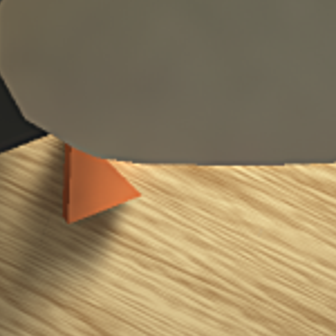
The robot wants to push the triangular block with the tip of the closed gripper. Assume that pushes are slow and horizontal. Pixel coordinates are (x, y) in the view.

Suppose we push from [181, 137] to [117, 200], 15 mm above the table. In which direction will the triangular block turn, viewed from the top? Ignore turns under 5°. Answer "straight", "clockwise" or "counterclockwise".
clockwise
